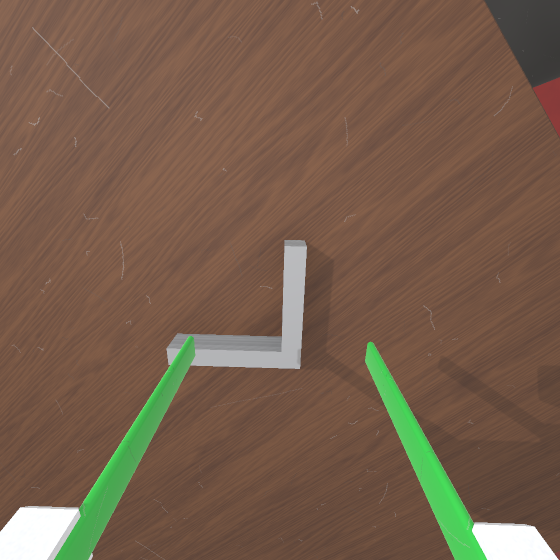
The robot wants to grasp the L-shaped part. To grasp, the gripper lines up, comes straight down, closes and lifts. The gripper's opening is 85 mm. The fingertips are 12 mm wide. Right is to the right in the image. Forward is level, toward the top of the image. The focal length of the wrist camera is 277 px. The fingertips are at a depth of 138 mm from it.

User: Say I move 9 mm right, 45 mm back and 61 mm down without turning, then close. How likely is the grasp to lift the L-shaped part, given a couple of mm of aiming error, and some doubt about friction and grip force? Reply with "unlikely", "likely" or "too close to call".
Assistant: unlikely
